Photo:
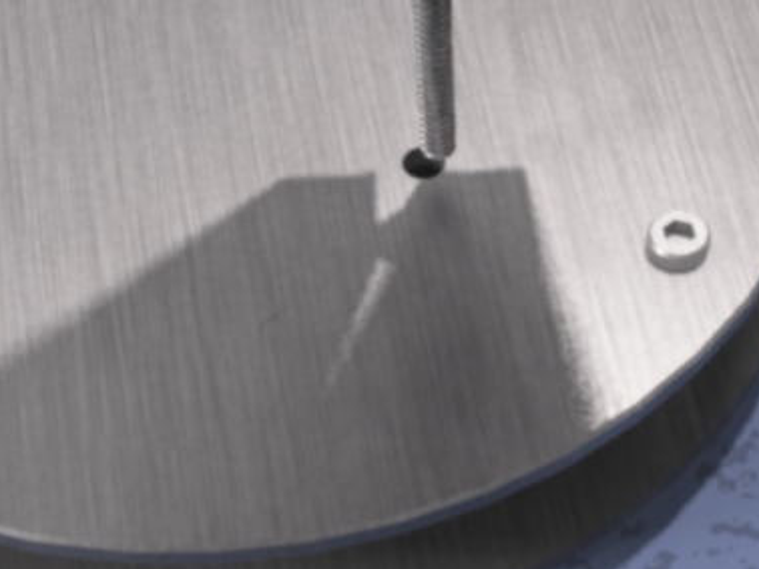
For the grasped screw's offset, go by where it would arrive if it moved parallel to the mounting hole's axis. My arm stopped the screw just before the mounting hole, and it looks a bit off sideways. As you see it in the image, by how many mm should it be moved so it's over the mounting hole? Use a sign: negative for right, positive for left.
+1 mm
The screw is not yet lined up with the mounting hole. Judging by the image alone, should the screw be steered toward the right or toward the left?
Toward the left
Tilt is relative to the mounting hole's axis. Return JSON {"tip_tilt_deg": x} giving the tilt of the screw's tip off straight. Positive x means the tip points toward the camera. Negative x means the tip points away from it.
{"tip_tilt_deg": 3.9}
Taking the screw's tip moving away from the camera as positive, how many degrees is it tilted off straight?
-3.9°
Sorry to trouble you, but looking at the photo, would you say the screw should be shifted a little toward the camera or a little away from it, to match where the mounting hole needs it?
away
